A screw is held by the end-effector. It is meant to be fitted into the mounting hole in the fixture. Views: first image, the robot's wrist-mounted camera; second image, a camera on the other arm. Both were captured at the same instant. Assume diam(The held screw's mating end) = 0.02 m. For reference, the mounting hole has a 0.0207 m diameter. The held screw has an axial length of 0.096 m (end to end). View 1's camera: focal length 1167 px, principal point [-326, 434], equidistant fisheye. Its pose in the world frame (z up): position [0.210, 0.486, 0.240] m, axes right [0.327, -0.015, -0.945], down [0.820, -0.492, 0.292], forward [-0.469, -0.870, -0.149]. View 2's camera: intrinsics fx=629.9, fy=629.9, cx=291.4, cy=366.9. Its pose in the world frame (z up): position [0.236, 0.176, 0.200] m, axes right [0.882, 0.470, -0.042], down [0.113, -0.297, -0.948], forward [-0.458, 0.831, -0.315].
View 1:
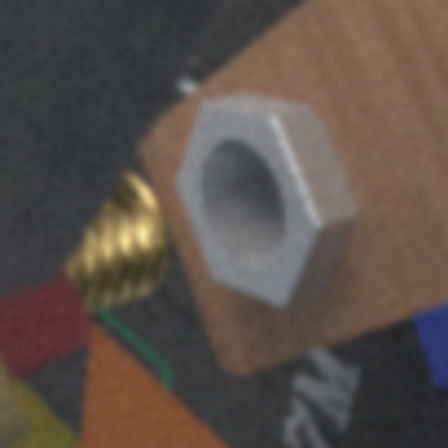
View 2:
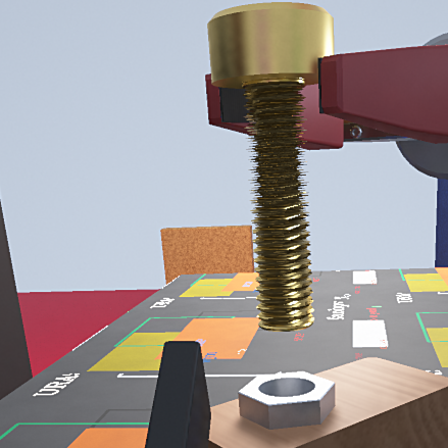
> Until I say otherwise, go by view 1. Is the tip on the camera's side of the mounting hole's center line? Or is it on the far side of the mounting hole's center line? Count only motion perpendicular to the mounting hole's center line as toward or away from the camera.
Camera's side
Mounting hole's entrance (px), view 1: [241, 203]
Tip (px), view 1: [132, 229]
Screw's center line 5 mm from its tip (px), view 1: [104, 237]
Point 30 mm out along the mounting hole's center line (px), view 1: [87, 246]
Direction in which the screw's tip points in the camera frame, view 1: [0.95, -0.29, 0.15]
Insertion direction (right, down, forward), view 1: [0.94, -0.29, 0.15]
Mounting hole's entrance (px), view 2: [286, 386]
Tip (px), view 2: [286, 324]
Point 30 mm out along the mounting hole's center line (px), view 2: [283, 304]
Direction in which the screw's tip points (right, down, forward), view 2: [0.05, 0.95, 0.31]
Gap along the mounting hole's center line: 22 mm
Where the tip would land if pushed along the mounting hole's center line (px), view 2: [288, 385]
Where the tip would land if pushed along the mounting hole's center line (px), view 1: [244, 198]
